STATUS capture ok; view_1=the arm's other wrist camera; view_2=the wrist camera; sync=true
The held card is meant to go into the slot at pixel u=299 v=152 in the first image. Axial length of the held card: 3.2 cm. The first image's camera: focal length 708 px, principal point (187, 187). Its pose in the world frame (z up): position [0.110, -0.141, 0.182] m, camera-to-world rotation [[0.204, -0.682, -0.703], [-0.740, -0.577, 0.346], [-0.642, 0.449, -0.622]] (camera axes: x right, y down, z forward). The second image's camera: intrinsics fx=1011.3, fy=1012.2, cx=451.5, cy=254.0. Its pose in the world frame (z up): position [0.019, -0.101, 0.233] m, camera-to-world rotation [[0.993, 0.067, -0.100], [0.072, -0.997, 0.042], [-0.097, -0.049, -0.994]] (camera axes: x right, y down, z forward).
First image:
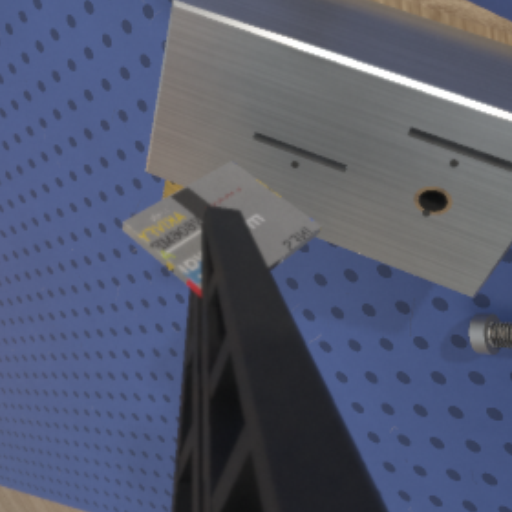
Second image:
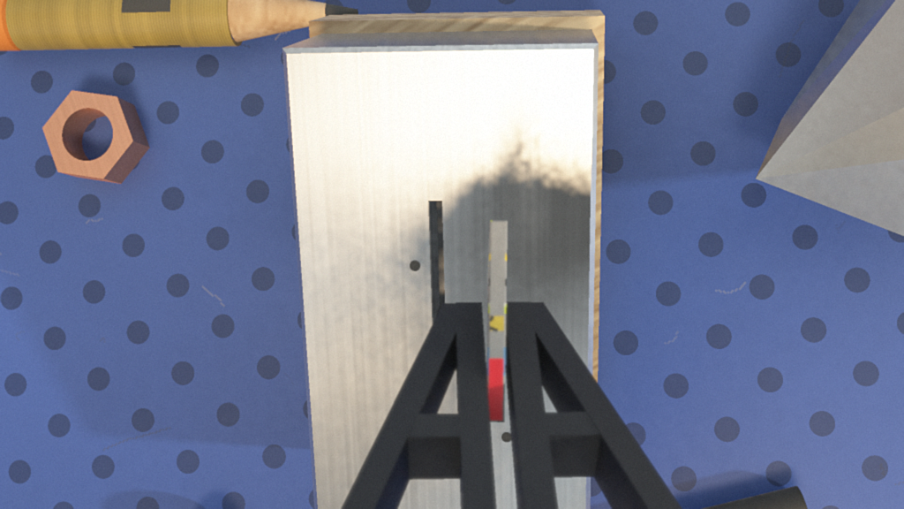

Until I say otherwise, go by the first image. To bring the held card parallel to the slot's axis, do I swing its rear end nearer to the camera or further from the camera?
Further
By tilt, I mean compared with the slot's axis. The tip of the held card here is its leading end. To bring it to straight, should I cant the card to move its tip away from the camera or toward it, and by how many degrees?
Tip toward the camera, 3°
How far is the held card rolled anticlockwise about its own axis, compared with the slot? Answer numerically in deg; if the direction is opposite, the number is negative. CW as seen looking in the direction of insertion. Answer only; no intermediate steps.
-1
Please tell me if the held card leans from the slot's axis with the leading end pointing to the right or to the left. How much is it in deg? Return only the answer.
22° right
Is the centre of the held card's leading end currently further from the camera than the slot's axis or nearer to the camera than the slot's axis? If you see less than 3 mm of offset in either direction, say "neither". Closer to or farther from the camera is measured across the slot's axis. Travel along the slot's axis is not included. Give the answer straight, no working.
Nearer
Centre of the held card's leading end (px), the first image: (274, 195)
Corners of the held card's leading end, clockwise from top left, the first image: (232, 160), (322, 226), (319, 233), (229, 167)
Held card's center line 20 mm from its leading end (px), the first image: (212, 236)
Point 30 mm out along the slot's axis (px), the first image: (266, 229)
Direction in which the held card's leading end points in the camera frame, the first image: [0.66, -0.38, 0.65]
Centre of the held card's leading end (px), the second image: (494, 326)
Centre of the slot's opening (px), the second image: (437, 265)
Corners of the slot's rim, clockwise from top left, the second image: (428, 200), (442, 200), (445, 328), (432, 328)
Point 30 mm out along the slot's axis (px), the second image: (416, 323)
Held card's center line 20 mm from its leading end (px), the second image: (495, 322)
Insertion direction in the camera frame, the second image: [0.09, -0.29, 0.95]
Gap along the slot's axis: 32.4 mm
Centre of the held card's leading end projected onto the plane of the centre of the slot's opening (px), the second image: (503, 262)
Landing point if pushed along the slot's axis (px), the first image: (310, 112)
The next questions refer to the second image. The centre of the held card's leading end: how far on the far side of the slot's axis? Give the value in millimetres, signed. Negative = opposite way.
-3.7
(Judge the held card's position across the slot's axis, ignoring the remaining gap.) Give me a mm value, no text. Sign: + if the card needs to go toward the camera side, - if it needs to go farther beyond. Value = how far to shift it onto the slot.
-3.7
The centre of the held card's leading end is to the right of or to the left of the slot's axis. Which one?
Right
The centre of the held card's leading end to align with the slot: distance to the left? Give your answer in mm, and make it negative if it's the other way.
11.6
